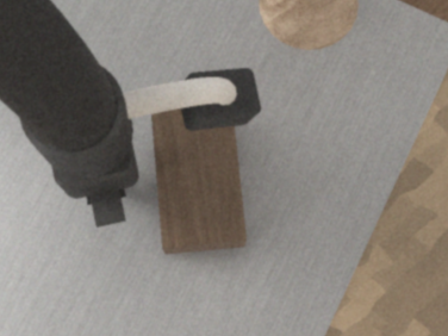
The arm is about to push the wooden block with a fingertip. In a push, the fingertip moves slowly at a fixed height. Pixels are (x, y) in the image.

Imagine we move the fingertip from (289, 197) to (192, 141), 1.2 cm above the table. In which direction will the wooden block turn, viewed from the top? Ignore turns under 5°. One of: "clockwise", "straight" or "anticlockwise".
anticlockwise
